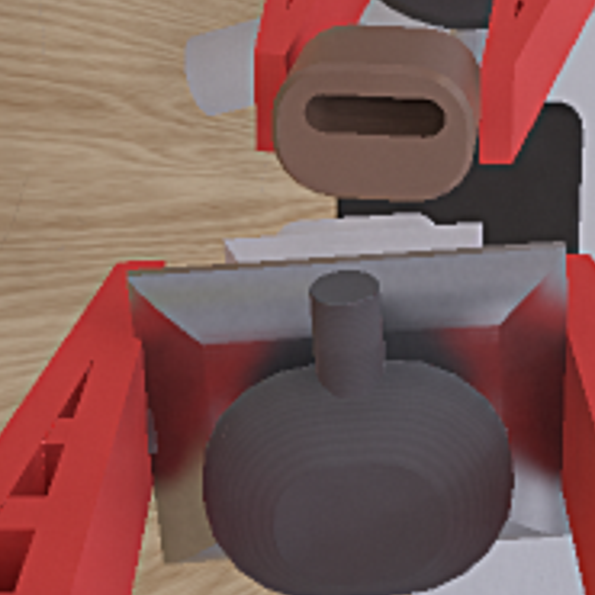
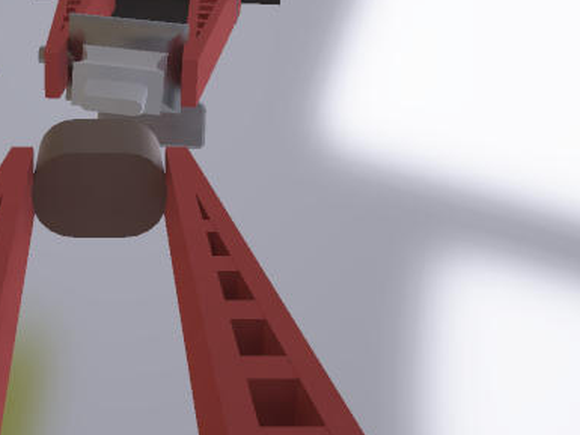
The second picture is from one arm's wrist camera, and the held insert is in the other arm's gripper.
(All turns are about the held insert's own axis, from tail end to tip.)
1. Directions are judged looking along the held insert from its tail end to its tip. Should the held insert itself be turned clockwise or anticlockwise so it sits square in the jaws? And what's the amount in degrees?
3° clockwise
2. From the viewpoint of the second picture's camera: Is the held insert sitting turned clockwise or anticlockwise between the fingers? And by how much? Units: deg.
3° clockwise
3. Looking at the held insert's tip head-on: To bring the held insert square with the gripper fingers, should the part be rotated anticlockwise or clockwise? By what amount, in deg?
3° anticlockwise
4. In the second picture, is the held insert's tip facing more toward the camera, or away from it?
toward
